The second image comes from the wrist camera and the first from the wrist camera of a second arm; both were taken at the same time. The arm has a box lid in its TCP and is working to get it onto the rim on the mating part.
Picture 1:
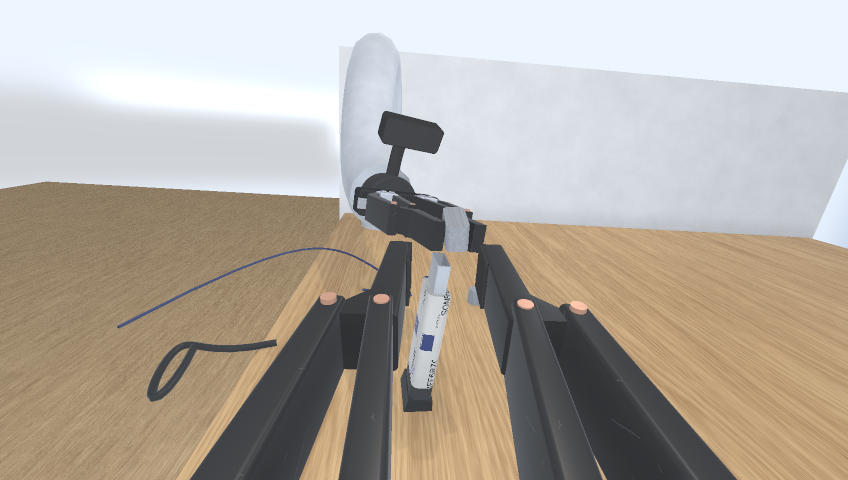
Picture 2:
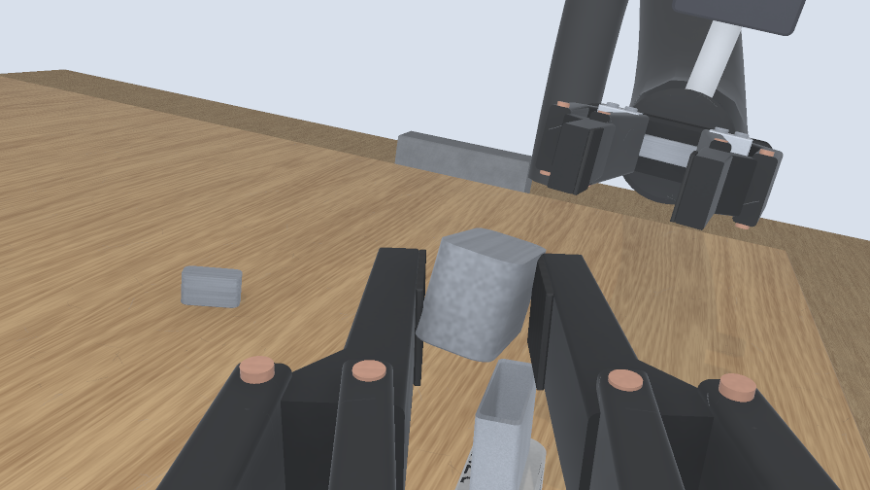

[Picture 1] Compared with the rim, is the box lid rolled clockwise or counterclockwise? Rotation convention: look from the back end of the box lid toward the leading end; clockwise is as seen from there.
Clockwise
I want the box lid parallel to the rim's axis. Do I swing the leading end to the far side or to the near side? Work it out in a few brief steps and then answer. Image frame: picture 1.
If it were straight, the box lid would be seen about 74° from end-on
It's seen about 61° from end-on
Its back end leans 74 - 61 = 13° to the near side, so its leading end points to the far side
Answer: Near side
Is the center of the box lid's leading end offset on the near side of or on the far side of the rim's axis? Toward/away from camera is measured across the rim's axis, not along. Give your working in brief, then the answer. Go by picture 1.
Picture 1: leading end at (454, 240), rim at (441, 259)
Picture 2: leading end at (471, 332), rim at (509, 389)
Let g be the gap along the axis, d the offset away from picture 1's camera, and s the offset to the right in picture 1
s ≈ 6.3 mm
In picture 1 it looks 14.7 mm out along the axis: 0.94 g + 0.34 d = 14.7
In picture 2 it looks 9.9 mm out along the axis: 0.88 g - 0.44 d + 0.17 s = 9.9
Solving: g = 13.3 mm, d = 6.5 mm
Answer: Far side
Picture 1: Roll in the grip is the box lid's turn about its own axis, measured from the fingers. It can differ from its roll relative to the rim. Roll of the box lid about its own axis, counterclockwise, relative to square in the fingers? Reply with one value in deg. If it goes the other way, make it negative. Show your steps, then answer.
Across its leading end, its midline runs from (443, 240) to (465, 240)
Square in the fingers, that would run from (444, 242) to (464, 238)
So it's rolled about 18° clockwise
Answer: -18
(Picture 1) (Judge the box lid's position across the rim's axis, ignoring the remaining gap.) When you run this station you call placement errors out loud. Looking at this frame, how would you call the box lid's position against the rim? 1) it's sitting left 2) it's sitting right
2
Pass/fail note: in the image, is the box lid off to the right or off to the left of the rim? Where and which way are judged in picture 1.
Off to the right
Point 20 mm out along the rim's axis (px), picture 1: (446, 231)
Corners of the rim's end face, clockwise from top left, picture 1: (432, 251), (444, 253), (451, 267), (438, 266)
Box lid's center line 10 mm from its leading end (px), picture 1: (455, 227)
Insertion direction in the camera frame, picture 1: [-0.16, 0.94, 0.30]
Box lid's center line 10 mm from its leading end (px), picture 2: (485, 284)
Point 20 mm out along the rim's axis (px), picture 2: (517, 298)
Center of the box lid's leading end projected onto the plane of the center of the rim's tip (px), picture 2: (466, 393)
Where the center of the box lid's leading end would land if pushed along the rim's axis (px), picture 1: (450, 257)
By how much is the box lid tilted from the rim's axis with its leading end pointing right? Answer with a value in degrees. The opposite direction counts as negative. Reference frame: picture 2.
-12
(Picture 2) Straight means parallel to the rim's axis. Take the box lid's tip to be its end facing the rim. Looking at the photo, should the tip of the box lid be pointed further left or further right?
It should be pointed further right.
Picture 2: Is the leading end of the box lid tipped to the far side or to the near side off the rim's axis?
Near side
